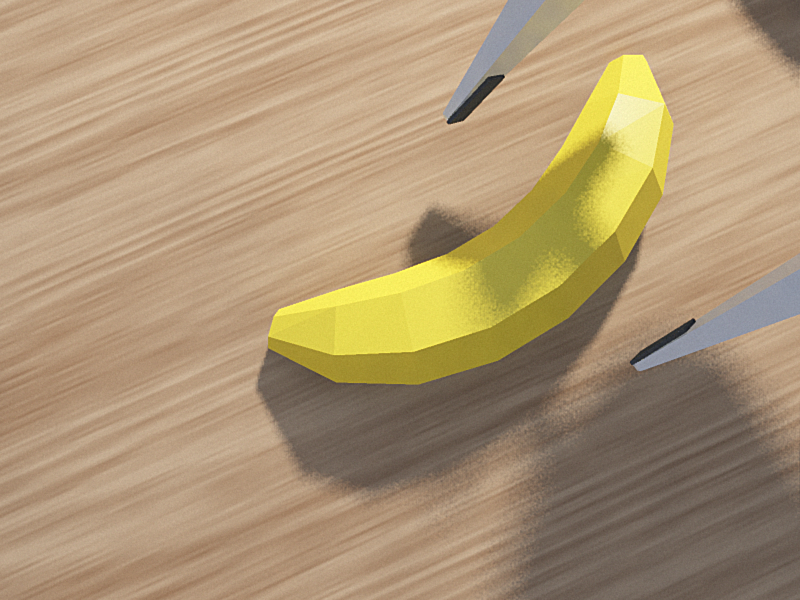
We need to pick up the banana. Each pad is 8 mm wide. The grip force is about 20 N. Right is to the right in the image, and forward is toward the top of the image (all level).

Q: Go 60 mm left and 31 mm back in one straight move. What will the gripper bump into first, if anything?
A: Nothing
